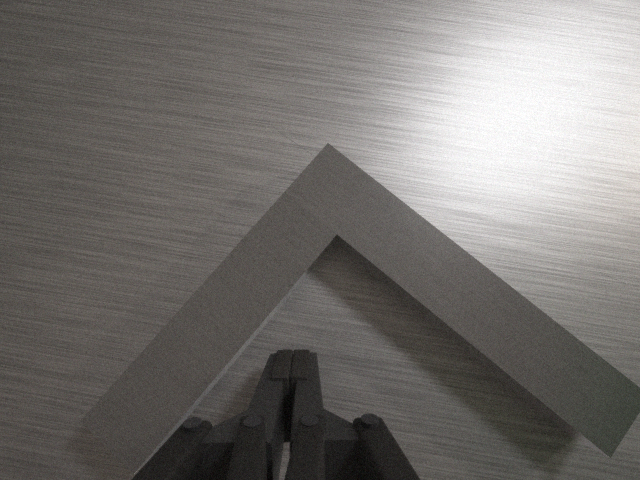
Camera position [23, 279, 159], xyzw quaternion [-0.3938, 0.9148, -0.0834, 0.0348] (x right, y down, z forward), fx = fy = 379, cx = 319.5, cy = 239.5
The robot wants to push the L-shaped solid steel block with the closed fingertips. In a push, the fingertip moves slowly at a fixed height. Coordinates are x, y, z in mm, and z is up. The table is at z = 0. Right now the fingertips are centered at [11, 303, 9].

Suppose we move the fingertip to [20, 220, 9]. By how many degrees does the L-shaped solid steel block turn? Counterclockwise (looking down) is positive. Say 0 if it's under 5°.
0

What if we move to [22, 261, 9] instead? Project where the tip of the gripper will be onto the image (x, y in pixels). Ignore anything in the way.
[352, 278]

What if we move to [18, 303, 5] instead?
[281, 362]
